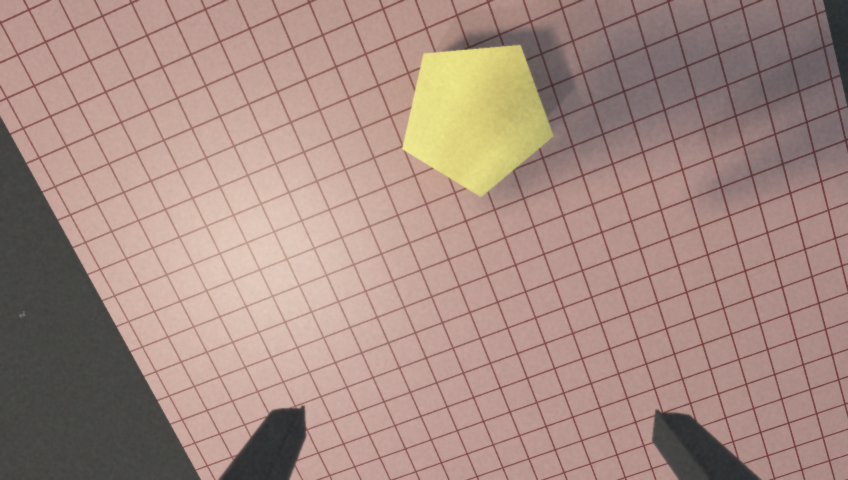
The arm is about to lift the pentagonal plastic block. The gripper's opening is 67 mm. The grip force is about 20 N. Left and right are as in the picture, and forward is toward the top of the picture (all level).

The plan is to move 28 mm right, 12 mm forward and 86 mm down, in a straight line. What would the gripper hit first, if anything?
Nothing
